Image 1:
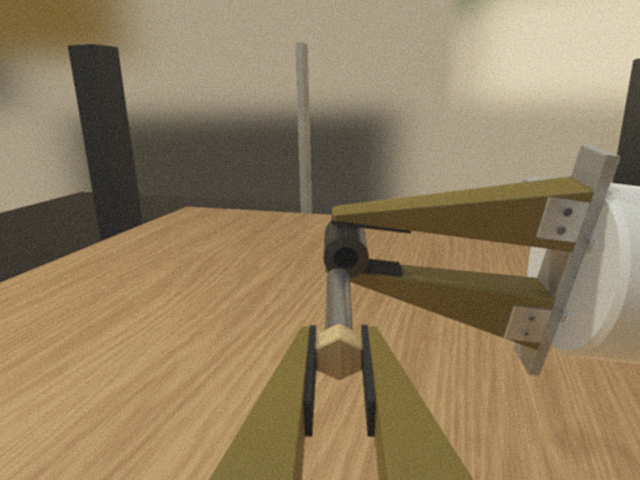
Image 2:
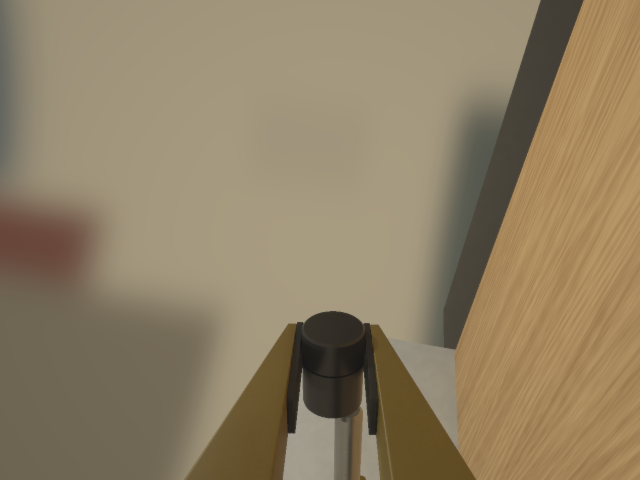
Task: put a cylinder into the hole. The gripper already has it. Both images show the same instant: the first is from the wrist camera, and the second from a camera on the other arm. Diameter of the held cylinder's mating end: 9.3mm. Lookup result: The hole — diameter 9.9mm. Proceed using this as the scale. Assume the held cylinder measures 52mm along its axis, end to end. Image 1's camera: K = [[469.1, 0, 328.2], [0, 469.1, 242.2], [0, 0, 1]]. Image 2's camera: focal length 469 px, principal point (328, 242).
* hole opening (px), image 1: (346, 258)
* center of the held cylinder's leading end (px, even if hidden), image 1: (338, 277)
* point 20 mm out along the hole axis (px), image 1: (347, 281)
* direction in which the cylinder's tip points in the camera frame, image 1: [0.01, -0.39, 0.92]
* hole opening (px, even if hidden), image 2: (332, 396)
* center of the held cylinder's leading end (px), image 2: (348, 409)
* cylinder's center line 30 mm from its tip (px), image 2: (346, 475)
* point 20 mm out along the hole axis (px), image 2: (331, 444)
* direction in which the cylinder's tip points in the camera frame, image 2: [0.01, -0.92, -0.40]
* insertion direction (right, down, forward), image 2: [0.01, -0.92, -0.40]
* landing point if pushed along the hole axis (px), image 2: (349, 391)
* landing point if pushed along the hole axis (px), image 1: (338, 269)
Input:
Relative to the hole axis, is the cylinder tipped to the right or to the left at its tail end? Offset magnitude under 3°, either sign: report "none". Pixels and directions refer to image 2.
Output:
none
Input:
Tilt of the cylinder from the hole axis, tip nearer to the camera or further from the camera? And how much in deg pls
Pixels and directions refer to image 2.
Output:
0°
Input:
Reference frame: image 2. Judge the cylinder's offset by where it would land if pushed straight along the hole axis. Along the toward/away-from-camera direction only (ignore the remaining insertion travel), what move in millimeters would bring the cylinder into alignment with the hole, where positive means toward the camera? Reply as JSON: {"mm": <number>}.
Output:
{"mm": 2.7}
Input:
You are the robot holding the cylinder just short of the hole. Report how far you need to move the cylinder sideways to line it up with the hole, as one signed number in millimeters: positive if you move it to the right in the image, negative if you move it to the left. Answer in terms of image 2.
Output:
-5.3 mm
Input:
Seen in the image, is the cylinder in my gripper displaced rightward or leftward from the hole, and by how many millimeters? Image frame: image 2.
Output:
Rightward, 5.3 mm
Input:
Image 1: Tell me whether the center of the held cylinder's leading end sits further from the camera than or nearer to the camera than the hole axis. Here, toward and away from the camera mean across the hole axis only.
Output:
further
